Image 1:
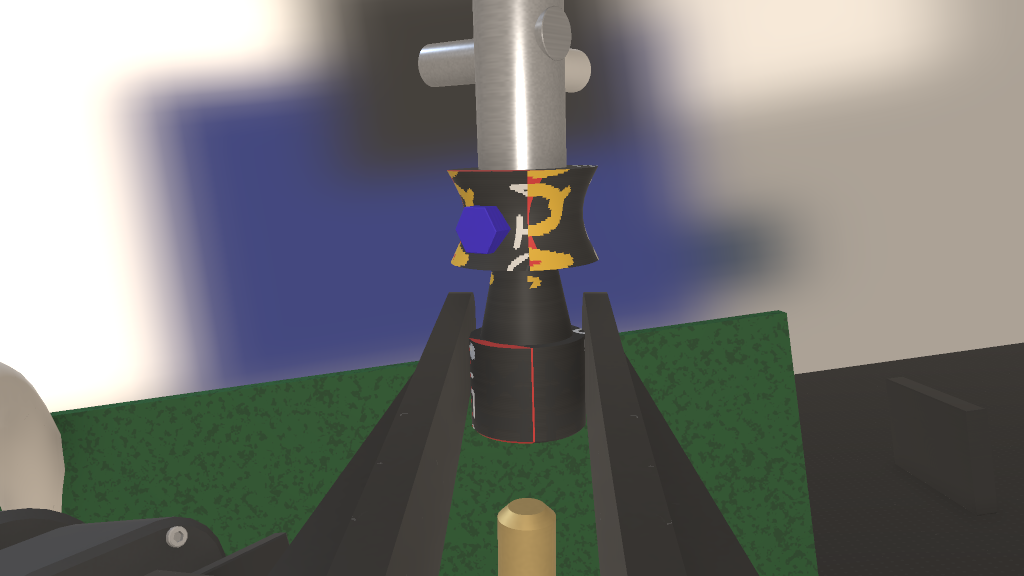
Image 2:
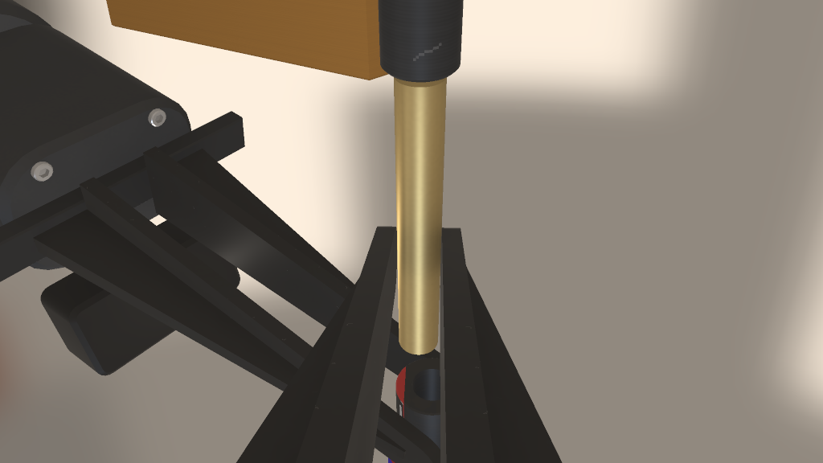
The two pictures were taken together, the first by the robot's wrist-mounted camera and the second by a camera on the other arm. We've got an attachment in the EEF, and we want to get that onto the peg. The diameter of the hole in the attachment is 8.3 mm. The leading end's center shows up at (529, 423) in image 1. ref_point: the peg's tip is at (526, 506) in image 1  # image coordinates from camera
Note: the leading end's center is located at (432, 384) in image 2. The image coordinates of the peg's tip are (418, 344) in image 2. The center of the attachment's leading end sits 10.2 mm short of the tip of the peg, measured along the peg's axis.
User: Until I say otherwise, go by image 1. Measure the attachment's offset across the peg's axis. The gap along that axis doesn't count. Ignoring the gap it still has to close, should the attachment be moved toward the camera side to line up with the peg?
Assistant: Yes
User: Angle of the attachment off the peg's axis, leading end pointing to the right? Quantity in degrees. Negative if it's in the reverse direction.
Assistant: 1.2
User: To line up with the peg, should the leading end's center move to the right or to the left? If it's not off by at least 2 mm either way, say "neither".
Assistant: neither
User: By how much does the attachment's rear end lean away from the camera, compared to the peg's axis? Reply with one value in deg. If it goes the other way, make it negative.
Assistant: 1.3
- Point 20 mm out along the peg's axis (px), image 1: (526, 359)
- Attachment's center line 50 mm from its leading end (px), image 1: (518, 30)
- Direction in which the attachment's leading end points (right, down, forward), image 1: [0.03, 0.98, 0.18]
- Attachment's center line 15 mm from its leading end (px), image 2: (431, 429)
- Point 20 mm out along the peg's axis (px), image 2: (418, 406)
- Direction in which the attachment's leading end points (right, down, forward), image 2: [-0.01, -0.80, -0.60]
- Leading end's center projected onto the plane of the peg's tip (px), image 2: (433, 351)
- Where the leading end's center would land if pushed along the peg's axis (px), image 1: (529, 494)
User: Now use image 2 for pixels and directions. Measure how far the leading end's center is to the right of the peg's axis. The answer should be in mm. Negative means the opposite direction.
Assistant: 2.9
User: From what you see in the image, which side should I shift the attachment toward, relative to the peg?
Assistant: The left
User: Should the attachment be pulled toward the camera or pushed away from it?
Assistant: pushed
